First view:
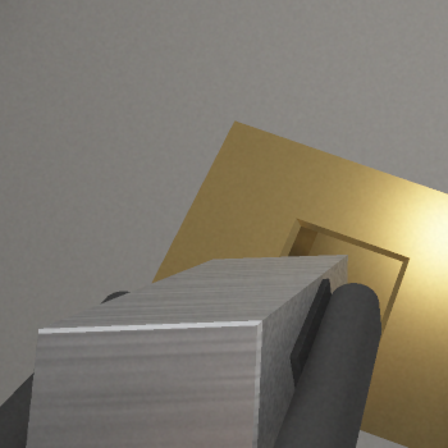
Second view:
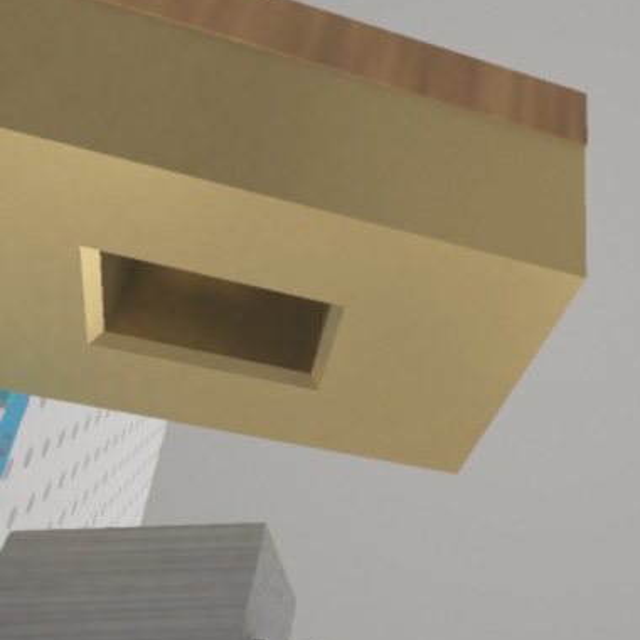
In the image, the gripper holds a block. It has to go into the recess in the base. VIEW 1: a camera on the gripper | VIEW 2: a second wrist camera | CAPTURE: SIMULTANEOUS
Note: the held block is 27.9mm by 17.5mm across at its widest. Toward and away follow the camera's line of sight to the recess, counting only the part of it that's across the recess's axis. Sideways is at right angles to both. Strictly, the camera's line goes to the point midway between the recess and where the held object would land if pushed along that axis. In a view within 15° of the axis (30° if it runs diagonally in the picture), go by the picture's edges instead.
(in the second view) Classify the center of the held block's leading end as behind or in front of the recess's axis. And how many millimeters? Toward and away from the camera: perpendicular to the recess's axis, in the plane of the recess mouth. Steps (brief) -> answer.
The second view: leading end at (163,565), recess at (211,326)
The first view: leading end at (279,300), recess at (335,281)
Let g be the gap along the axis, d the offset away from the second view's camera, and s the offset to the right in the second view
s ≈ 3.1 mm
In the second view it looks 28.2 mm out along the axis: 0.84 g + 0.54 d - 0.01 s = 28.2
In the first view it looks 11.3 mm out along the axis: 0.21 g - 0.68 d + 0.7 s = 11.3
Solving: g = 35.2 mm, d = -2.5 mm
So: 2.5 mm in front

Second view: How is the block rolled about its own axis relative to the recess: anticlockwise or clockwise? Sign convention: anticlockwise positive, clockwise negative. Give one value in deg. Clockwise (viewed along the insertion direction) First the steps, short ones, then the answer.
Across its leading end, its midline runs from (46,569) to (279,561)
Matched to the recess, that would run from (37,547) to (280,581)
So it's rolled about 20° anticlockwise
So: 20

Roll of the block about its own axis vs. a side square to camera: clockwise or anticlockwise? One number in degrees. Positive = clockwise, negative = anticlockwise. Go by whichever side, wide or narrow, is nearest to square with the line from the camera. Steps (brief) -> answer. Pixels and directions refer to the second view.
Across its leading end, its midline runs from (46,569) to (279,561)
Square to the camera, that would run from (37,542) to (278,585)
So it's rolled about 25° anticlockwise
So: -25

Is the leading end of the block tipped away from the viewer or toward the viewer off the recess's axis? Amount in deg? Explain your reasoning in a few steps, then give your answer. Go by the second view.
If it were straight, the block would be seen about 72° from end-on
It's seen about 62° from end-on
Its back end leans 72 - 62 = 10° toward the viewer, so its leading end points away from the viewer
So: 10° away
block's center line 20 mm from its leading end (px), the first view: (232,335)
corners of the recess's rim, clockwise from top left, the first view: (299,226), (402,262), (374,339), (266,301)
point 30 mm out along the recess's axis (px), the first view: (305,293)
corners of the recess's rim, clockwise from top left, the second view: (94,257), (330,310), (308,383), (99,340)
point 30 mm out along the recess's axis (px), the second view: (146,525)
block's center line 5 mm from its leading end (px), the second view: (150,605)
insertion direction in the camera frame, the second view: [0.02, -0.78, 0.63]
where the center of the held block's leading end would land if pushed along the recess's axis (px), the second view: (236,323)
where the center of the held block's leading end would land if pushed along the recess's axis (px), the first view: (321,285)

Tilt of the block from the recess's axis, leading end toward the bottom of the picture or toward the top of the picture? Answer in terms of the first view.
up

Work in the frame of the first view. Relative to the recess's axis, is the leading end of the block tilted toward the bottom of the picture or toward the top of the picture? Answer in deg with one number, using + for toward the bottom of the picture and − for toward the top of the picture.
-9

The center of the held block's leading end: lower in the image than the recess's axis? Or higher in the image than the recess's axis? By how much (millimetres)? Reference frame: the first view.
0.9 mm lower

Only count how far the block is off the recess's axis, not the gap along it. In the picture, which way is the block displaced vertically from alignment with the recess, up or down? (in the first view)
Down
